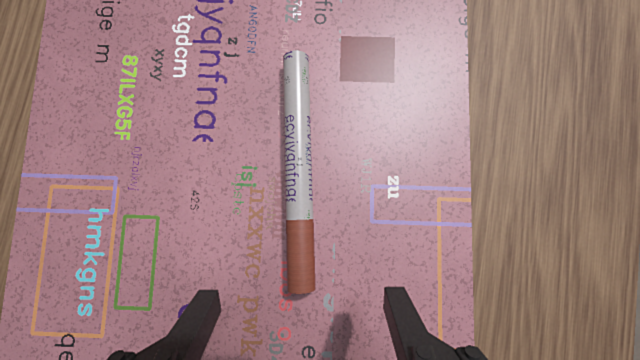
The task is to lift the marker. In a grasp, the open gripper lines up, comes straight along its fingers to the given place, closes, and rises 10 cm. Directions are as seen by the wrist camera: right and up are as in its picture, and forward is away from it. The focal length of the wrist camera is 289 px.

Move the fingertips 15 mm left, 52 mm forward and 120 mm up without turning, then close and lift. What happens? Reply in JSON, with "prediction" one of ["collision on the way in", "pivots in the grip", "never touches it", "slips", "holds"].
{"prediction": "holds"}

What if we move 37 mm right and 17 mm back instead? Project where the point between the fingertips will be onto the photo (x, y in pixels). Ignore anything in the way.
(398, 318)
